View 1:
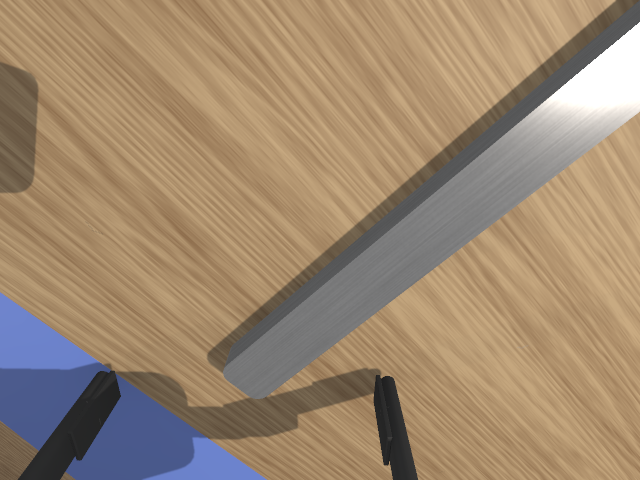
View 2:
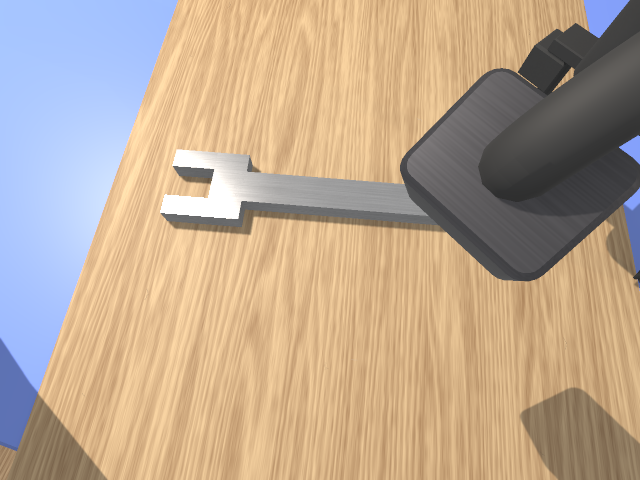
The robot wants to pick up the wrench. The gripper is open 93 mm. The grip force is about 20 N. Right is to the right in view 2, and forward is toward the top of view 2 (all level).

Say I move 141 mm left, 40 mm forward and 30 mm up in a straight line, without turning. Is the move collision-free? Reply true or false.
true
